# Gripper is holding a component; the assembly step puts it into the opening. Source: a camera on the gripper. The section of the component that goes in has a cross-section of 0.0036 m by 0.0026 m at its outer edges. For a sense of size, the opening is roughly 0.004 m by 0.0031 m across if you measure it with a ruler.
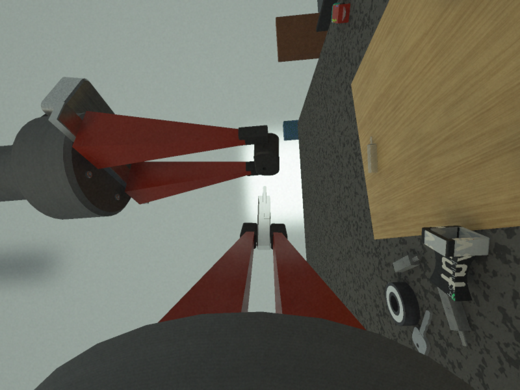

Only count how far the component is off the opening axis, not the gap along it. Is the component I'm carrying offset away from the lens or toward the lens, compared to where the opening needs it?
It's offset toward the lens.

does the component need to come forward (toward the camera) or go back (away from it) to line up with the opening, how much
back, 2.9 mm

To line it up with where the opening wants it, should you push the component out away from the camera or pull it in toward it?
Push out
